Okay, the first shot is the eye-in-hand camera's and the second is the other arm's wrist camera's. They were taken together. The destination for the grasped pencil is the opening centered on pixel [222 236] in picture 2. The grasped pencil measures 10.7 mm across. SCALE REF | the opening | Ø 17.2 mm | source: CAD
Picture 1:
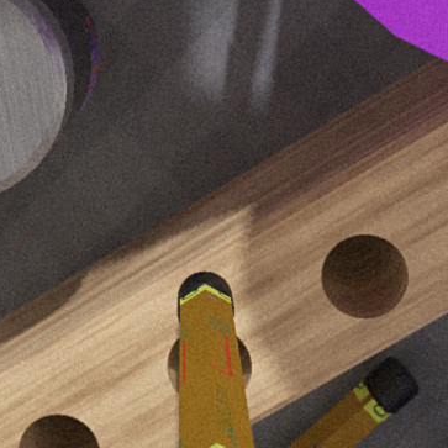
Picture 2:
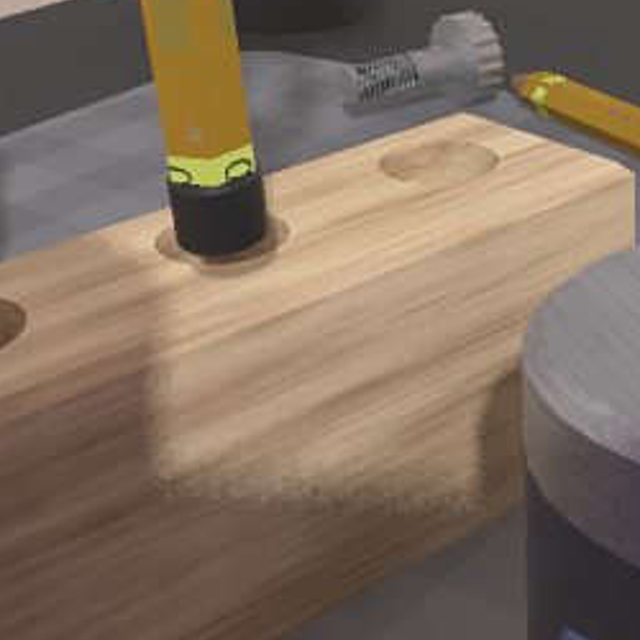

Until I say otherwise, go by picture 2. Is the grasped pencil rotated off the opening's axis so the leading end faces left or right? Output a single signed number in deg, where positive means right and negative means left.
2.7
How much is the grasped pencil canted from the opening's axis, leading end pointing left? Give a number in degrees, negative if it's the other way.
-2.7
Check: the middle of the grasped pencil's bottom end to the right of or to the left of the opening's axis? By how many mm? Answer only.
0 mm
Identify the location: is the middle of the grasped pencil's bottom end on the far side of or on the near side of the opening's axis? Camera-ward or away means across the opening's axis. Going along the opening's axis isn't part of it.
Near side
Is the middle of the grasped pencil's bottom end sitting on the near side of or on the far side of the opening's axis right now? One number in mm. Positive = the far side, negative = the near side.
-17
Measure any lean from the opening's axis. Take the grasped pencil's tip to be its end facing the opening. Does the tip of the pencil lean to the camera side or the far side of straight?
It leans to the far side, by 4.0°.
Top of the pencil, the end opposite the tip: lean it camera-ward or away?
Away
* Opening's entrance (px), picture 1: (209, 367)
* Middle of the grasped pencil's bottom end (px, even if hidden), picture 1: (204, 297)
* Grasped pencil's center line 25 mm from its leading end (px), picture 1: (208, 343)
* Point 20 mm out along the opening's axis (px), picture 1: (207, 417)
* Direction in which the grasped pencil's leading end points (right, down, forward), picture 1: [0.01, 0.00, 1.00]
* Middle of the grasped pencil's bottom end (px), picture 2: (224, 240)
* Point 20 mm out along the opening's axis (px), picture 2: (206, 87)
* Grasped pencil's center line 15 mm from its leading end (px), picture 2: (205, 120)
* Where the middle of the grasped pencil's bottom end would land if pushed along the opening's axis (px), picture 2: (229, 295)
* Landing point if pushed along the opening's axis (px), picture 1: (205, 283)
